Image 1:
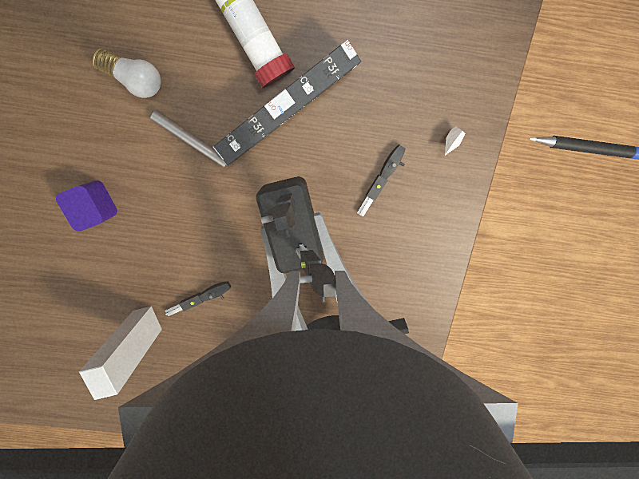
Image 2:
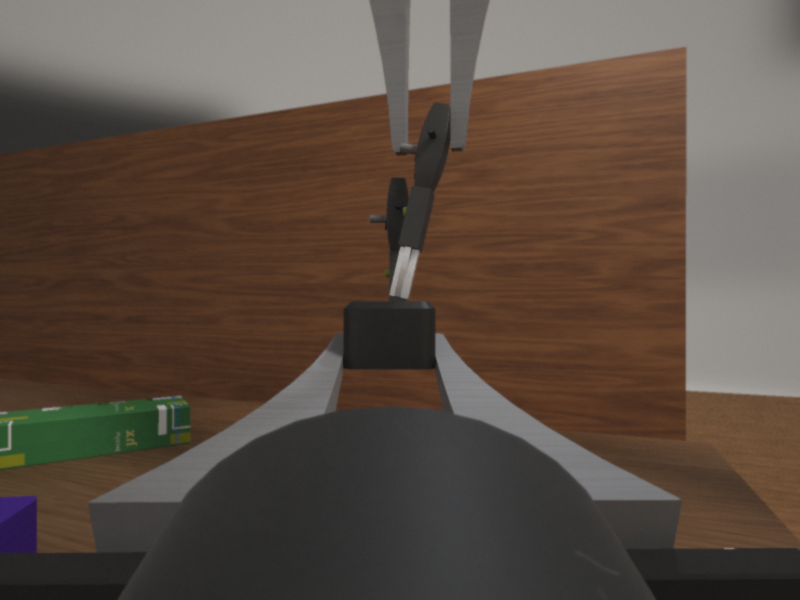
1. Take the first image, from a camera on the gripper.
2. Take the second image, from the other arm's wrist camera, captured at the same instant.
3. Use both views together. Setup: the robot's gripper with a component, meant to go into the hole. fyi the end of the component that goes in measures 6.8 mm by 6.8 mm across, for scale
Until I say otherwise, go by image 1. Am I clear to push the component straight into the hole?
Not yet. Swing the component's rear end 12 degrees to the left and 4 degrees further from the camera, pivoting on its tip. Turn it 14 degrees anticlockwise, as seen from its rear end. Then slide it straight in.
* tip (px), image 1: (300, 249)
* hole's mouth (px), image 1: (301, 248)
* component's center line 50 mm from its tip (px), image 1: (319, 275)
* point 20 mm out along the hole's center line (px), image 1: (299, 259)
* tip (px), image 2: (399, 297)
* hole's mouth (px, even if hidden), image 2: (399, 302)
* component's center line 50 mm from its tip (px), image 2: (430, 163)
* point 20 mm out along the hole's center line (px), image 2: (399, 246)
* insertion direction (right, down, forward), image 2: [0.00, 1.00, -0.03]
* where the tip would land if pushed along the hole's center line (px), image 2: (399, 302)
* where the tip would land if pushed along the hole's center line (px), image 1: (301, 248)
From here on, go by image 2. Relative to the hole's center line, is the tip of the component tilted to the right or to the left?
left
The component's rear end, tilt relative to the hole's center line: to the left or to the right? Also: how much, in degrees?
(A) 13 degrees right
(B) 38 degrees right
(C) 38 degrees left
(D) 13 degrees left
A
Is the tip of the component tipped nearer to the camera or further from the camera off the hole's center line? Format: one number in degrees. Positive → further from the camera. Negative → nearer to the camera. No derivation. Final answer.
0
